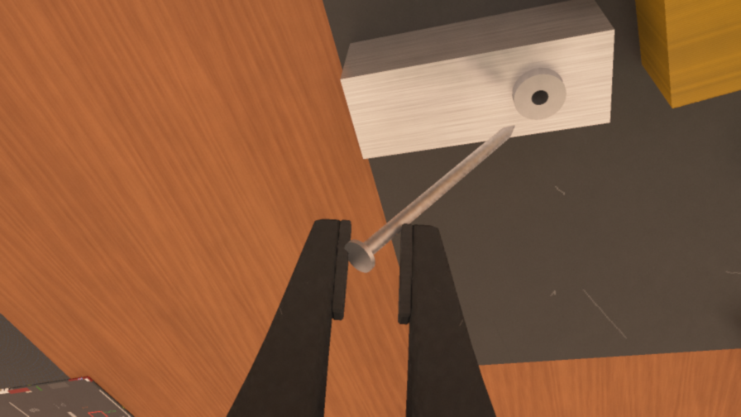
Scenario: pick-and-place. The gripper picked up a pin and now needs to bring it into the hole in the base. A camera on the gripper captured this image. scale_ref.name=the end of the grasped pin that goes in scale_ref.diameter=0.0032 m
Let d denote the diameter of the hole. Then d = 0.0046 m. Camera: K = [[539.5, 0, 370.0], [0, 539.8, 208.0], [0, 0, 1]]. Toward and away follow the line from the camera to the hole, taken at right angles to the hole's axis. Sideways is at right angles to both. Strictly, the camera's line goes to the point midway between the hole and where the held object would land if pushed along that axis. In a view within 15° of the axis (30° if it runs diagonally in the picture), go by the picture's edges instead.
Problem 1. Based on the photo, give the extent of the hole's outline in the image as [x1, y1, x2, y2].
[531, 90, 548, 105]
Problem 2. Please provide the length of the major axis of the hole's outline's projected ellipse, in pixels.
18
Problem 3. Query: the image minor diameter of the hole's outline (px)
14
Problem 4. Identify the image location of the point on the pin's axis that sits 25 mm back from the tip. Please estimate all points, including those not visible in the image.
[466, 166]
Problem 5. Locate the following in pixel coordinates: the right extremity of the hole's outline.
[548, 95]
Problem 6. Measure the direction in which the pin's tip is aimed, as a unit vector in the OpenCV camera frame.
[0.63, -0.49, 0.61]
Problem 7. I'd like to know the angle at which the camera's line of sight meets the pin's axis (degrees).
35.8
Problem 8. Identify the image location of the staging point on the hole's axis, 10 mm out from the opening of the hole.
[545, 116]
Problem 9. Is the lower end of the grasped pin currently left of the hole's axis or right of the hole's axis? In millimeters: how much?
8 mm left
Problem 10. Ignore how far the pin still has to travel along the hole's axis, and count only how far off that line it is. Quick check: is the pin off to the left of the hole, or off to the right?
It's off to the left.
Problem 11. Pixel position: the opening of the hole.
[539, 97]
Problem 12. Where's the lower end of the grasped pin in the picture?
[514, 125]
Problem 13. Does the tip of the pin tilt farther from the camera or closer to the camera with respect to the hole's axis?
Farther
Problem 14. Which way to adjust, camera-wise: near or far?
Near.
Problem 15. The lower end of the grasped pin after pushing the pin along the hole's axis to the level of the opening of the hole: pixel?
[510, 110]
